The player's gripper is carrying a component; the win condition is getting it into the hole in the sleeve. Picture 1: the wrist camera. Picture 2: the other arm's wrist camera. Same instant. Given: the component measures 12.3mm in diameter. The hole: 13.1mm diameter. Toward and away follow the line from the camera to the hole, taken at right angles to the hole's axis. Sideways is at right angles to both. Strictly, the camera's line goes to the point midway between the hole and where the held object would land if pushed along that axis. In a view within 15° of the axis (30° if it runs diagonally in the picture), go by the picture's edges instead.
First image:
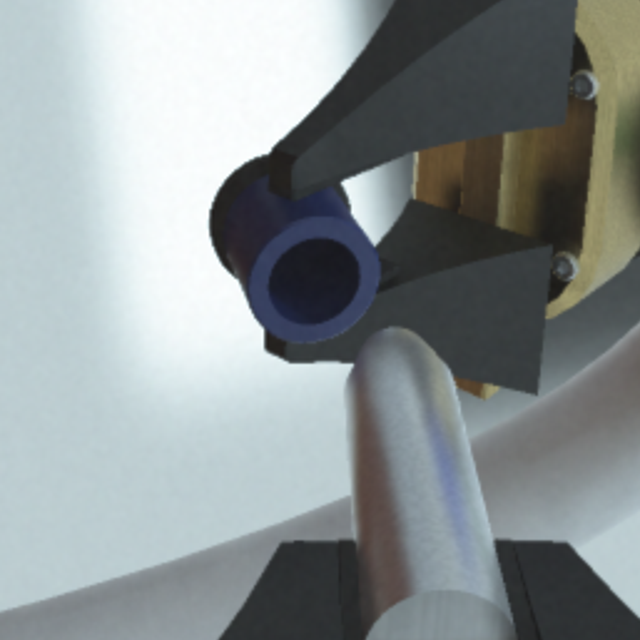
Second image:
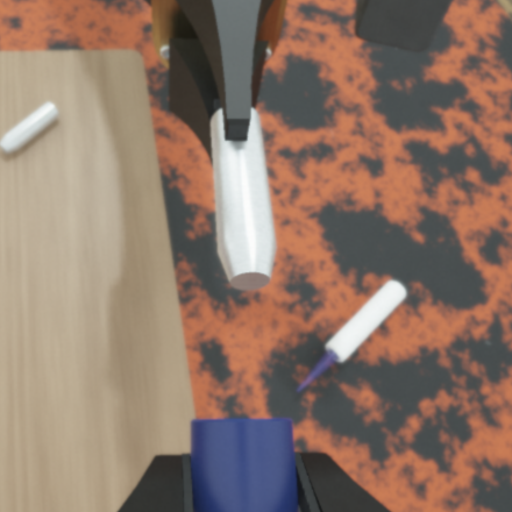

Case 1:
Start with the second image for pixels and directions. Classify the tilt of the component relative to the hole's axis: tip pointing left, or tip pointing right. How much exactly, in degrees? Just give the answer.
Right, 2.1°
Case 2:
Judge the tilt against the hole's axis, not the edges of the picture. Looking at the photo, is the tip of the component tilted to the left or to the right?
To the right.
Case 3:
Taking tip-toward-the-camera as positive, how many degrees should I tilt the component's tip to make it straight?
-13.6 degrees
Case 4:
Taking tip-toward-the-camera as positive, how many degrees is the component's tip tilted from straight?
13.6 degrees
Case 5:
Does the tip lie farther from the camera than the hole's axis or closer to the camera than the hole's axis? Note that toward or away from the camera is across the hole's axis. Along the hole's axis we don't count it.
Closer
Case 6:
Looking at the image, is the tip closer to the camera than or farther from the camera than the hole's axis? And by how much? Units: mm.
Closer, 2 mm
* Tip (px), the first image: (393, 358)
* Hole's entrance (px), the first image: (314, 281)
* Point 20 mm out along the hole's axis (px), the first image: (356, 356)
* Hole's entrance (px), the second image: (241, 418)
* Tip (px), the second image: (250, 281)
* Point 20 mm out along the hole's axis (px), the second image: (237, 311)
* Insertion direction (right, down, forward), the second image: [0.01, 0.94, -0.35]
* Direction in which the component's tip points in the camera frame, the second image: [0.03, 0.82, -0.56]
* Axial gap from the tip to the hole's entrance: 26 mm
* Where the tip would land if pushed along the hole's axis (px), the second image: (256, 418)
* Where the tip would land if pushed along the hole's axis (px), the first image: (334, 263)
